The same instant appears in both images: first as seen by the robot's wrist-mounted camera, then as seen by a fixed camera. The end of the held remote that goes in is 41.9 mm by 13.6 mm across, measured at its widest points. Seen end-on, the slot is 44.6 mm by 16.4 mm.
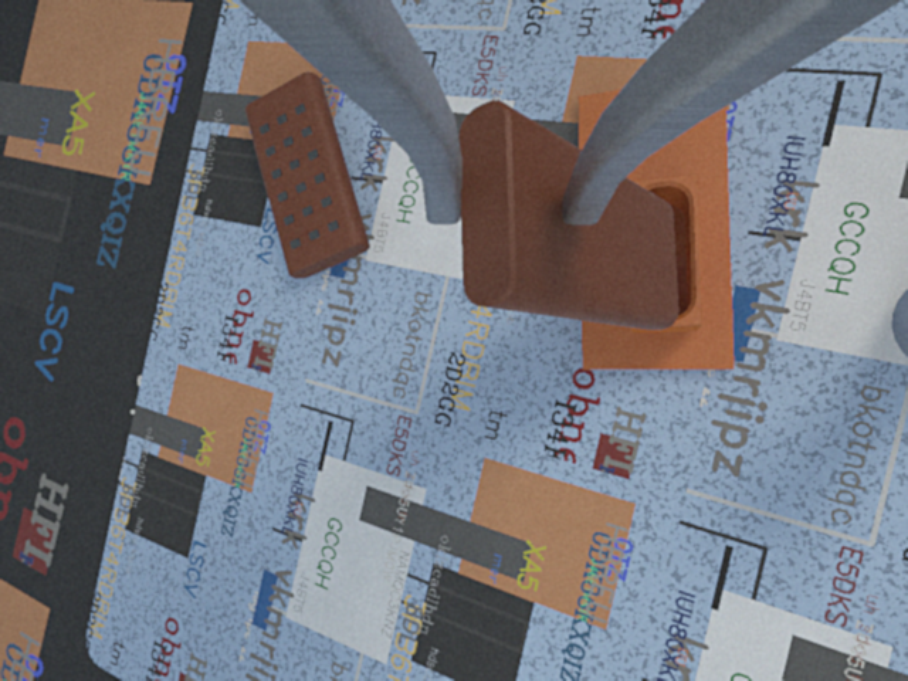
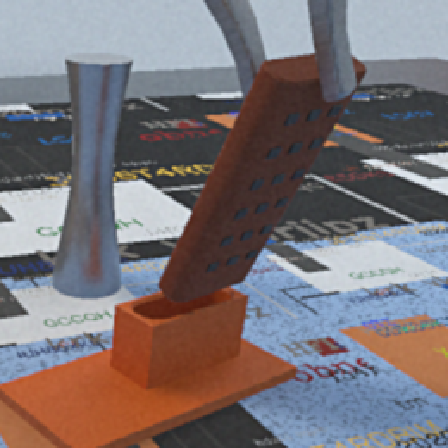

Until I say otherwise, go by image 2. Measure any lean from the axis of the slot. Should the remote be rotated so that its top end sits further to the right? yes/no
no

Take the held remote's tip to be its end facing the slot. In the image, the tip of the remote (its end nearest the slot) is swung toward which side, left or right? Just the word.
left

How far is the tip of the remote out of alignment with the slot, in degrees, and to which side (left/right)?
16 degrees, left

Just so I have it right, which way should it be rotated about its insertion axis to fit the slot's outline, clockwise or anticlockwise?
Clockwise

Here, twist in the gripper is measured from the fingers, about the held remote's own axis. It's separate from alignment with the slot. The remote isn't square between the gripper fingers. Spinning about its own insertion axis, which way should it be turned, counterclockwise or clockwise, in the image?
clockwise

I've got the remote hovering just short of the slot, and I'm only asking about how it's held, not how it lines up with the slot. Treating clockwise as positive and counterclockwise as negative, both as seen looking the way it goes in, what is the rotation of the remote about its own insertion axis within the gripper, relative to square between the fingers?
-2°

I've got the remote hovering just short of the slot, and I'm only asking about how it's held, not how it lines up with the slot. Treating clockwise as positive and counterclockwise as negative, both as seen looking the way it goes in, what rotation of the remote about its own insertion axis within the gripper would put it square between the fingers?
2°

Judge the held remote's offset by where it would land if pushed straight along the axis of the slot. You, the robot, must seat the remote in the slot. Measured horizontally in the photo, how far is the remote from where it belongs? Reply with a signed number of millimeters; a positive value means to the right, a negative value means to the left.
+6 mm

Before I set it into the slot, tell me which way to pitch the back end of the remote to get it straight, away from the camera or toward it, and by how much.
Away from the camera by 15°

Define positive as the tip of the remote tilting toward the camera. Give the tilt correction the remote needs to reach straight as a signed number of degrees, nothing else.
15

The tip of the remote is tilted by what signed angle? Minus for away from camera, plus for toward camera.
-15°

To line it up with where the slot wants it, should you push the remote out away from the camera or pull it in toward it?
Pull in

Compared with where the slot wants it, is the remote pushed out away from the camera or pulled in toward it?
Pushed out
